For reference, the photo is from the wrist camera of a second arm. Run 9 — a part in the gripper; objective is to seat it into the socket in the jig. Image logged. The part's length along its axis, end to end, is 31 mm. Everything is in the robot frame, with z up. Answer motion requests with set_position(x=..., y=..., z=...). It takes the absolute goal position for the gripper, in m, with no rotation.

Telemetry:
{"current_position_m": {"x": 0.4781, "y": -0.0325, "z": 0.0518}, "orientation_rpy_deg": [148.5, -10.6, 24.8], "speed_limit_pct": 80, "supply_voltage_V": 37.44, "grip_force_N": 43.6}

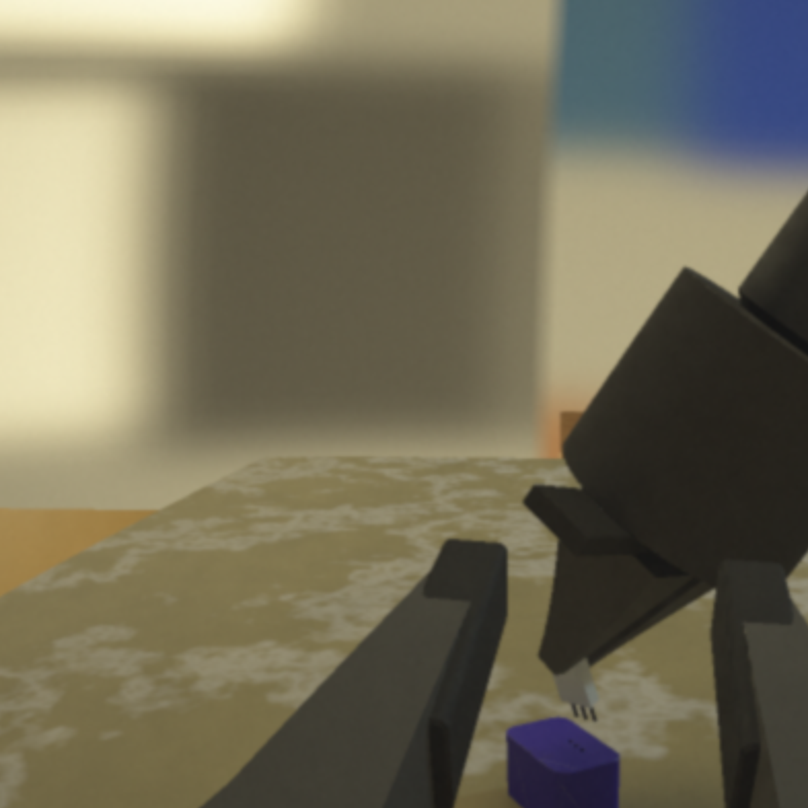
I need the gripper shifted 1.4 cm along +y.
set_position(x=0.4781, y=-0.0185, z=0.0518)
